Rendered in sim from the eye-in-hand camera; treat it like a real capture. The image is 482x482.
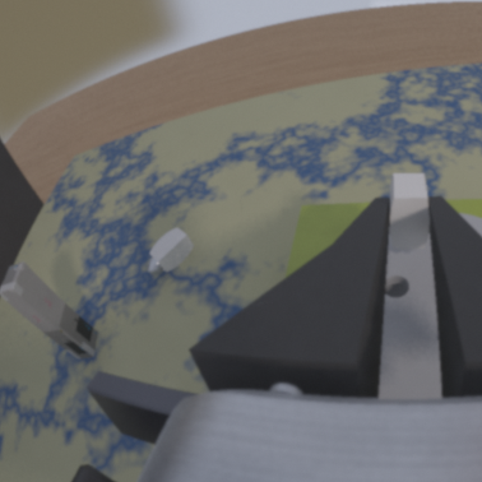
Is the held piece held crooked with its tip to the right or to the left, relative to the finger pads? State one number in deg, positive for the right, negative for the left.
-2
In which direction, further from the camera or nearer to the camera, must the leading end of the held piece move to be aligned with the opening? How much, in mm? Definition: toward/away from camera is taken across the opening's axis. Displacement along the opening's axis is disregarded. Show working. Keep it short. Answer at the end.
Tip at (408, 250), opening at (396, 286)
Gap along the axis ≈ 5.7 mm
Pushed straight in, it lands at (408, 257)
Its miss has a component of 28.1 px further from the camera
Scale that way ≈ 1.81 px/mm
Offset = 28.1 / 1.81 = 15.5 mm
Answer: 15.5 mm nearer
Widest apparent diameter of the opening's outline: 27 px
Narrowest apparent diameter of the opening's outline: 22 px
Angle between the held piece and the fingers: 69°
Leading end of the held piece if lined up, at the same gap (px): (395, 279)
